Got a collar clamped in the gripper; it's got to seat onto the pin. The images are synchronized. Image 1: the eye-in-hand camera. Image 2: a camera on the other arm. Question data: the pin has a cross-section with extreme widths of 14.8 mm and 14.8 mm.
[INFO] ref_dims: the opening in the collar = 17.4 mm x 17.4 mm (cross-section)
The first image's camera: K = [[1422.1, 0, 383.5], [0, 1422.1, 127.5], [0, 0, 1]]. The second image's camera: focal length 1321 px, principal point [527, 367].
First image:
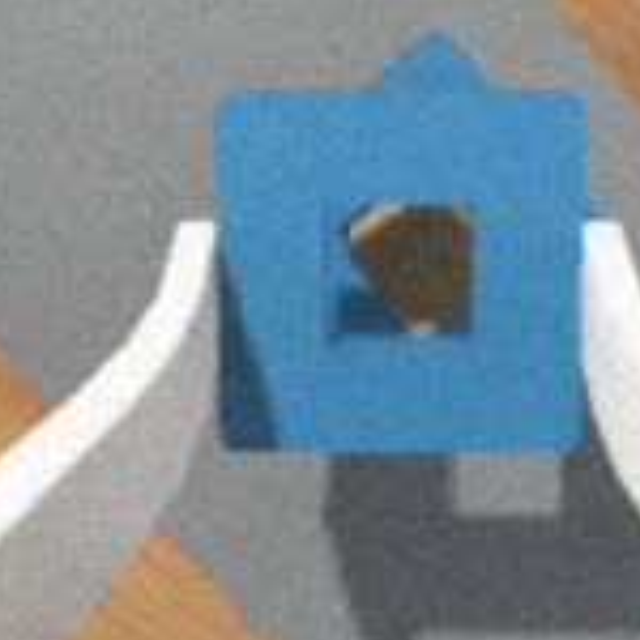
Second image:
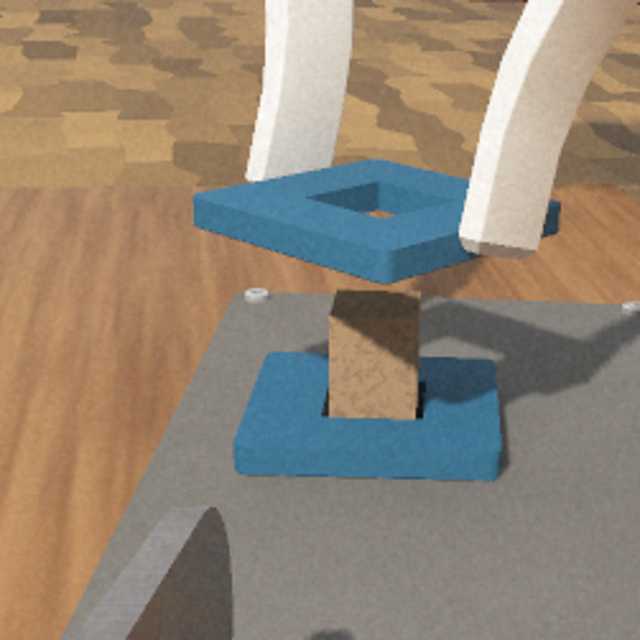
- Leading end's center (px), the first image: [399, 266]
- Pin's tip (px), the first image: [425, 264]
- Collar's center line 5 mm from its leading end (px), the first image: [399, 276]
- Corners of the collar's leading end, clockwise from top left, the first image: [218, 89], [580, 89], [574, 437], [223, 437]
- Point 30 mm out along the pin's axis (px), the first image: [433, 326]
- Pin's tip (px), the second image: [376, 304]
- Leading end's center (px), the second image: [379, 229]
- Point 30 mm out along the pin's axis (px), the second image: [378, 130]
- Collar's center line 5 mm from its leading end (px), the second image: [380, 199]
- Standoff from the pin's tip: 14.6 mm
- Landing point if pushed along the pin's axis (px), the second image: [378, 313]
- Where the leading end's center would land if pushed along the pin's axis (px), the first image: [398, 240]

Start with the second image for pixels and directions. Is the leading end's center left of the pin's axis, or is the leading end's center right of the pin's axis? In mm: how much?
Right, 0.4 mm

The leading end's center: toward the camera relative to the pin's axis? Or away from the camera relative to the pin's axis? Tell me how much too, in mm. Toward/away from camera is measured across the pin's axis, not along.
Toward, 4.9 mm

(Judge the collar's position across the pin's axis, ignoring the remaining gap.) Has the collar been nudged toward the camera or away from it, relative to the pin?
Toward it
